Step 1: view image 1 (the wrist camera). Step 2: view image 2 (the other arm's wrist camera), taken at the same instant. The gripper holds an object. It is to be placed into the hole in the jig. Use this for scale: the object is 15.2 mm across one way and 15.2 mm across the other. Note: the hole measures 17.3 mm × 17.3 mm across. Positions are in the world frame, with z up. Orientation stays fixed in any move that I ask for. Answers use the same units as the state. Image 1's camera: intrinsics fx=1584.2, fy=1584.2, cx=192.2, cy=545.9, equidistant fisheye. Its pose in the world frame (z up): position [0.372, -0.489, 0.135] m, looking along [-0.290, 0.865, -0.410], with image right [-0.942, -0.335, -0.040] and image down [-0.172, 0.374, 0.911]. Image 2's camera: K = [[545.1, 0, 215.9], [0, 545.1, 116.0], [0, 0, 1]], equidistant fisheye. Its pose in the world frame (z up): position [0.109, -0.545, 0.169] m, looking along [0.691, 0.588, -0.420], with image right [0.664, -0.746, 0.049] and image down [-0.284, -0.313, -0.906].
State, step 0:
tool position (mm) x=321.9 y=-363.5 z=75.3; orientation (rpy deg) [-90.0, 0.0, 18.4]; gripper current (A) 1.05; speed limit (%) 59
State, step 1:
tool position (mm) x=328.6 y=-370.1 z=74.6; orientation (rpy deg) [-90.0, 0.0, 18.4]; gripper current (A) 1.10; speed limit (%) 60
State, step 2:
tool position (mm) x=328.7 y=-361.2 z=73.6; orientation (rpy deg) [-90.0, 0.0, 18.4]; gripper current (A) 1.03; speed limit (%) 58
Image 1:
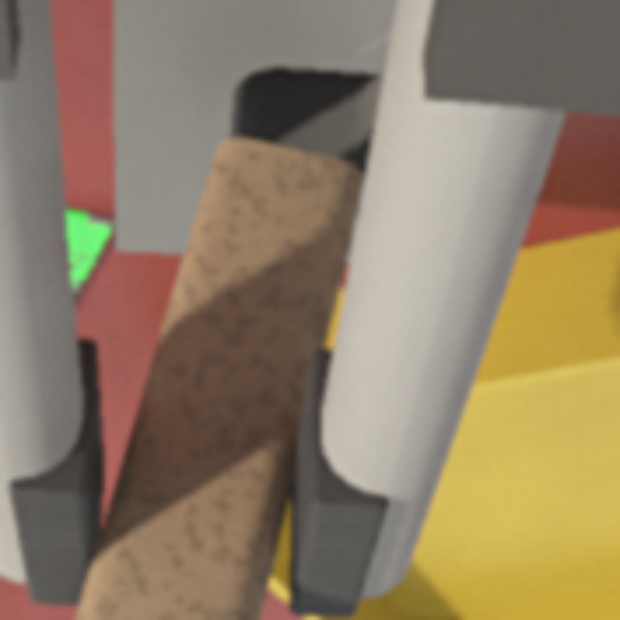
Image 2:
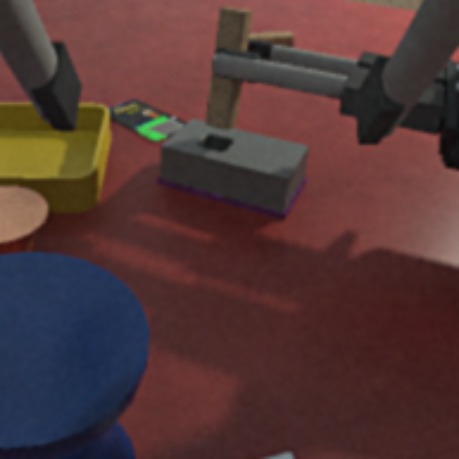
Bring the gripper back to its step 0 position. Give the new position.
x=321.9 y=-363.5 z=75.3
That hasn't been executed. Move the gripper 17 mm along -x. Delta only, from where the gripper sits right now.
x=-17.0 y=0.0 z=0.0
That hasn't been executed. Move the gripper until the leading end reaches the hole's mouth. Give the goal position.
x=325.0 y=-361.3 z=63.9
